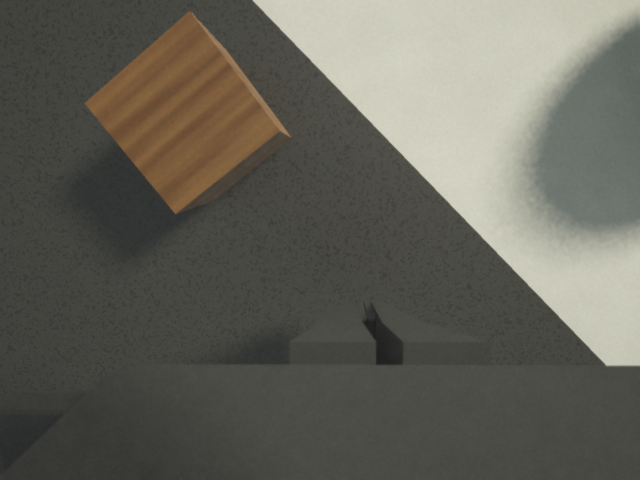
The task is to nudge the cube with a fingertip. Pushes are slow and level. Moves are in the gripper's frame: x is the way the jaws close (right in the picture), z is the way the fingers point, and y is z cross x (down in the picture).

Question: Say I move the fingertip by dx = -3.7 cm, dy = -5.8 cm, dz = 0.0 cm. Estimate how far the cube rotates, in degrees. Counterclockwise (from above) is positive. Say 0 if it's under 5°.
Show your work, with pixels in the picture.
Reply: The push goes from [362, 326] to [232, 130].
In the picture, it goes mostly up.
The center of mass is at [203, 123]. Projected to the push's height, it's at [191, 119].
The push's line passes right of the center of mass.
Pushing up, right of the center of mass, turns it counterclockwise.
Answer: 25
